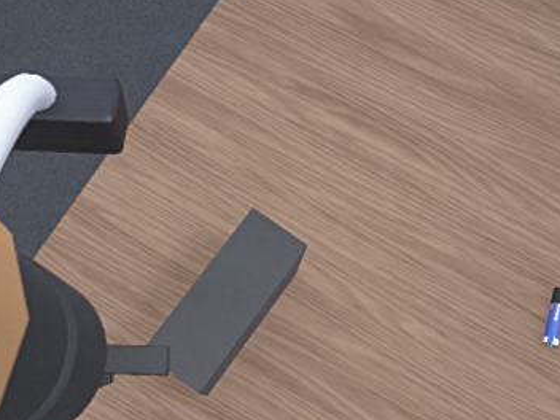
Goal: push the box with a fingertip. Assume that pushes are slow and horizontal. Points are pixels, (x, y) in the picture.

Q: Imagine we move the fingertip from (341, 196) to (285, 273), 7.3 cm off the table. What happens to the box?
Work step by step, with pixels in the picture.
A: In the picture, it goes mostly down.
The center of mass is at (228, 307). Projected to the push's height, it's at (227, 299).
The push's line passes right of the center of mass.
Pushing down, right of the center of mass, turns it clockwise.
Answer: It slides, and turns clockwise by about 10° (seen from above).
